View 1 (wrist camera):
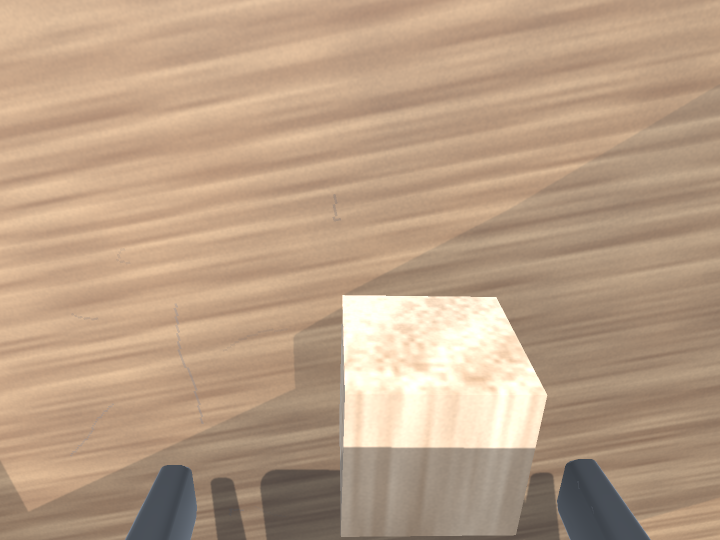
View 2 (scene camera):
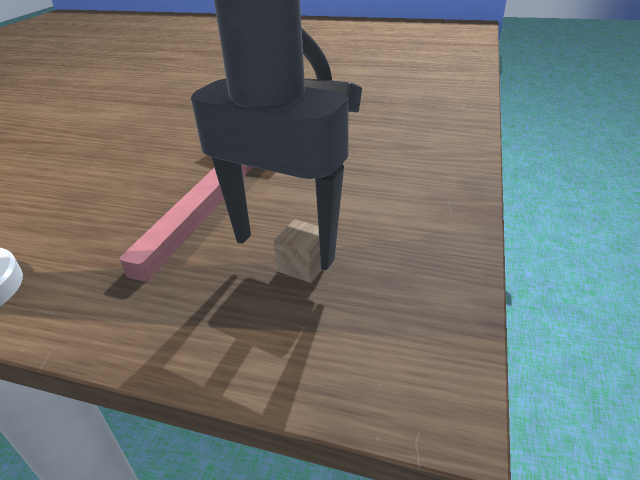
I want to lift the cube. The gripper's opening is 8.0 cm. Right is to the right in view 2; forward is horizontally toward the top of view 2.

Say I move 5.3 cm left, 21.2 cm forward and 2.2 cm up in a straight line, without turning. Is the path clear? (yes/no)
no
